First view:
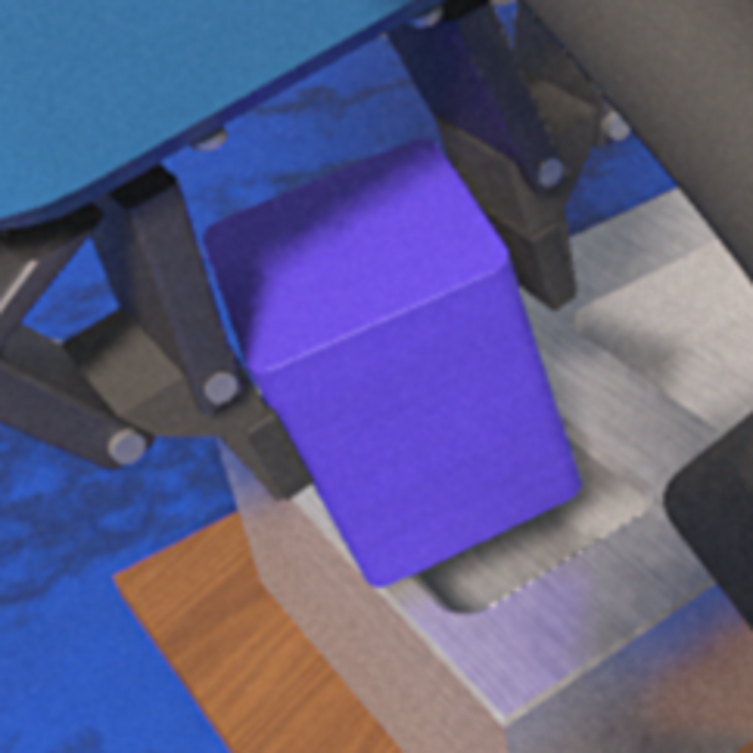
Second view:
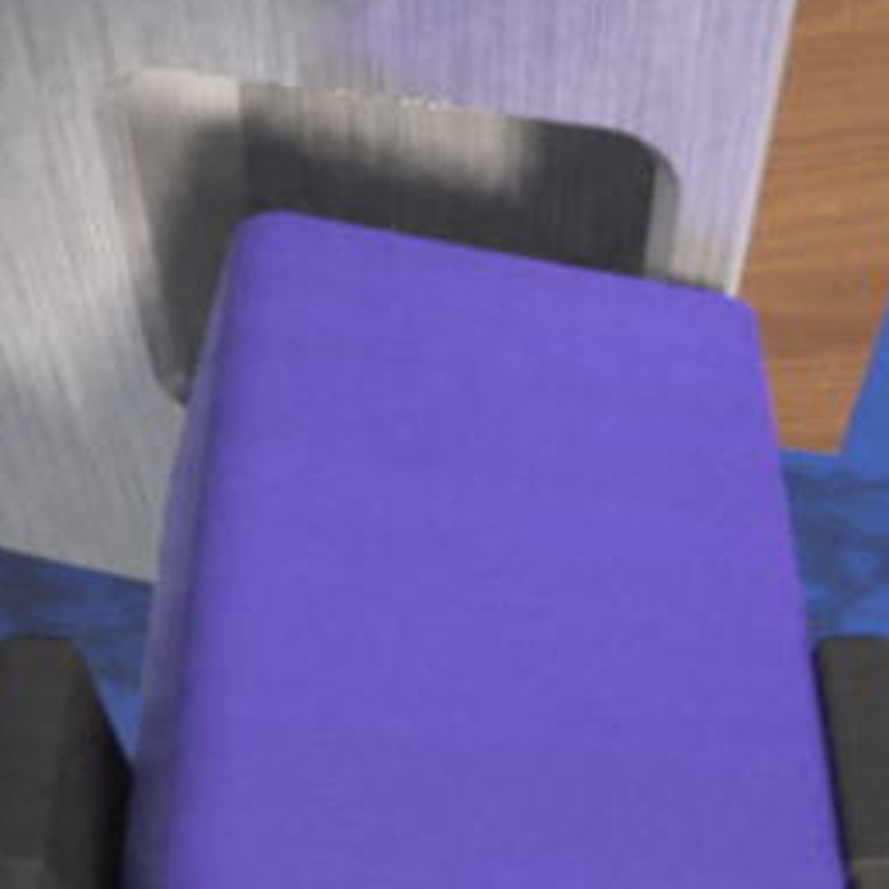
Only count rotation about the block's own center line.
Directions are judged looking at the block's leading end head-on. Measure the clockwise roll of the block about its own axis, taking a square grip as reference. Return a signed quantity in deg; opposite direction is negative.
-16
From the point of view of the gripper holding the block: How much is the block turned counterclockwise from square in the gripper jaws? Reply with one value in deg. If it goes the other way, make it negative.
-16
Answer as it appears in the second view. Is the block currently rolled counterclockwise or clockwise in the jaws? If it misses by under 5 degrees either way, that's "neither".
Clockwise
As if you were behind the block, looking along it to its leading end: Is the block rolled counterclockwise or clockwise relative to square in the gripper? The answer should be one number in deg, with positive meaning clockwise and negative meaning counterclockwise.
16
